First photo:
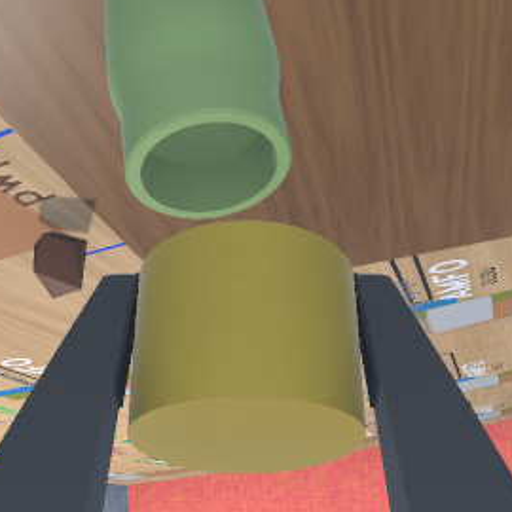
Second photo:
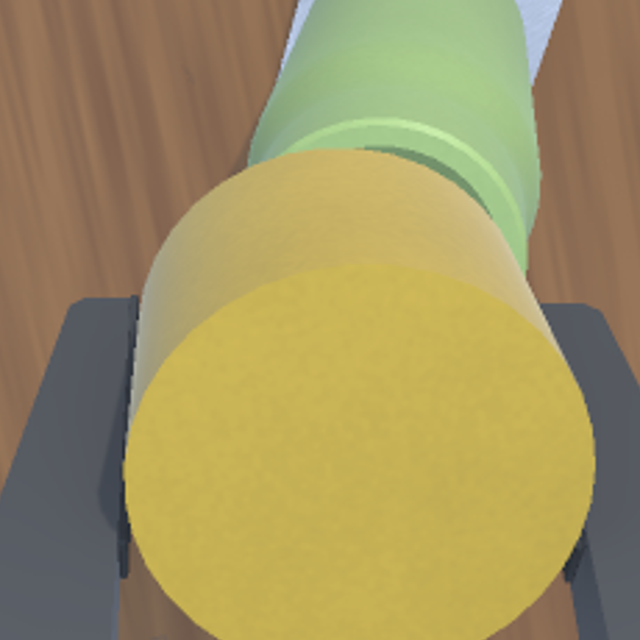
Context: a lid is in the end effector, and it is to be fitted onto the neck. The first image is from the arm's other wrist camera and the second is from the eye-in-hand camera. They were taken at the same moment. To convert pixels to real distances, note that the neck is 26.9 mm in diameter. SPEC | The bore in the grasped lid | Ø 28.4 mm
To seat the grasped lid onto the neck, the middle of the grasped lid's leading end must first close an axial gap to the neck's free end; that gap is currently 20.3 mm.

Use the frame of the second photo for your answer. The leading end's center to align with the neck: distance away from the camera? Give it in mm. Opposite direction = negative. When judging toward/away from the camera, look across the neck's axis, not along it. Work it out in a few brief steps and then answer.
The second photo: leading end at (331, 332), neck at (378, 260)
The first photo: leading end at (246, 281), neck at (209, 170)
Let g be the gap along the axis, d the offset away from the second photo's camera, and s the offset to the right in the second photo
s ≈ -2.8 mm
In the second photo it looks 6.2 mm out along the axis: 0.37 g + 0.93 d + 0.02 s = 6.2
In the first photo it looks 16.8 mm out along the axis: 0.77 g - 0.63 d - 0.12 s = 16.8
Solving: g = 20.3 mm, d = -1.3 mm
Answer: 1.3

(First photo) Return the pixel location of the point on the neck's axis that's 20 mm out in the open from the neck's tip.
(227, 276)

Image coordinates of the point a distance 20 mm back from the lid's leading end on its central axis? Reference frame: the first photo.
(246, 410)

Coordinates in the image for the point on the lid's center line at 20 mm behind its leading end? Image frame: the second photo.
(353, 452)

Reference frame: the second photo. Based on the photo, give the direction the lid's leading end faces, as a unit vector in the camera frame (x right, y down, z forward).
[0.01, -0.41, 0.91]

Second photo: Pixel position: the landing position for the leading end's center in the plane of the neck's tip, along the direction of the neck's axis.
(350, 243)

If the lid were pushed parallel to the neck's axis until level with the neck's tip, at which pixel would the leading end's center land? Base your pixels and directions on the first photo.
(226, 174)
